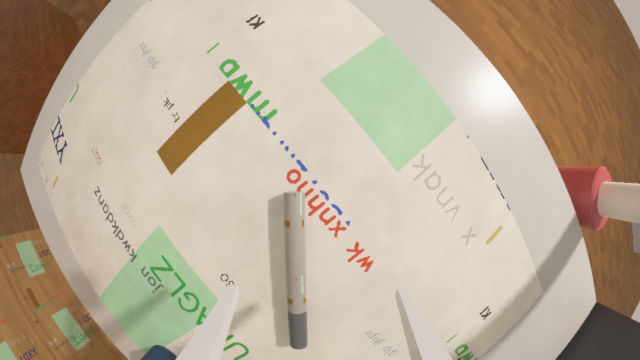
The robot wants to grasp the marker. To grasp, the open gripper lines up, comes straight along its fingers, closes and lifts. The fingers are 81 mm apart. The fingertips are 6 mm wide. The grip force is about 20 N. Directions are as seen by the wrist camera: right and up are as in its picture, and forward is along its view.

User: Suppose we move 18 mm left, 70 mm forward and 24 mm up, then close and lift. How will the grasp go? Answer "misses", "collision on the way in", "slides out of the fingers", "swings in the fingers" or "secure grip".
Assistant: secure grip
